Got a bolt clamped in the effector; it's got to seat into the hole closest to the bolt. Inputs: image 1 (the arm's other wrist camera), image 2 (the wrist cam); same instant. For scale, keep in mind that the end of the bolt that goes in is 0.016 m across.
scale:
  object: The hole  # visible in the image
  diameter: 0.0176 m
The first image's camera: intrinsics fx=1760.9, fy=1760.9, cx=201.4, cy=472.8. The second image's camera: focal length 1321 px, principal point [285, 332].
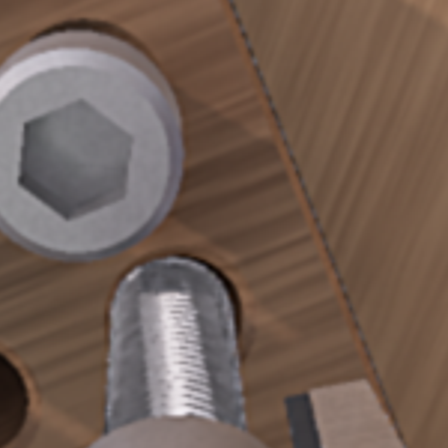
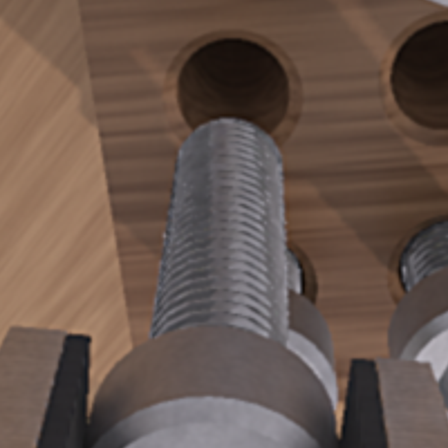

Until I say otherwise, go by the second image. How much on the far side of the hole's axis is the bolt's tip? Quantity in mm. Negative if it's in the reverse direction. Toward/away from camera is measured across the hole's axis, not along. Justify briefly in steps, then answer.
The second image: tip at [229, 167], hole at [232, 98]
The first image: tip at [171, 313], hole at [181, 320]
Let g be the gap along the axis, d the offset away from the second image's camera, and s the offset to the right in the second image
s ≈ 0.1 mm
In the second image it looks 10.0 mm out along the axis: 0.33 g + 0.94 d = 10.0
In the first image it looks -0.9 mm out along the axis: 0.31 g - 0.93 d + 0.18 s = -0.9
Solving: g = 14.1 mm, d = 5.7 mm
Final answer: 5.7
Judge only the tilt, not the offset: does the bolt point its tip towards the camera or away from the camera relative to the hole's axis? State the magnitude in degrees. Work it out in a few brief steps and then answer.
If it were straight, the bolt would be seen about 22° from end-on
It's seen about 22° from end-on
Its tail end leans 22 - 22 = 0°
Final answer: 0°
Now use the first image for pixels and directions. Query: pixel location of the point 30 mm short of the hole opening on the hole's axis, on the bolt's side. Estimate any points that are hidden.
[184, 394]
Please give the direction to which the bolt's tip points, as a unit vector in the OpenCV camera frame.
[-0.02, -0.39, 0.92]
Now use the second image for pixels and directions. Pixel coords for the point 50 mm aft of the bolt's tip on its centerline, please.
[219, 337]
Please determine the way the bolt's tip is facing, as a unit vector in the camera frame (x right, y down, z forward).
[-0.01, -0.49, 0.87]
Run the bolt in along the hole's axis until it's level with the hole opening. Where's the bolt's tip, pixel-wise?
[231, 132]
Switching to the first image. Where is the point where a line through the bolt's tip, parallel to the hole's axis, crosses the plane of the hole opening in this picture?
[170, 282]
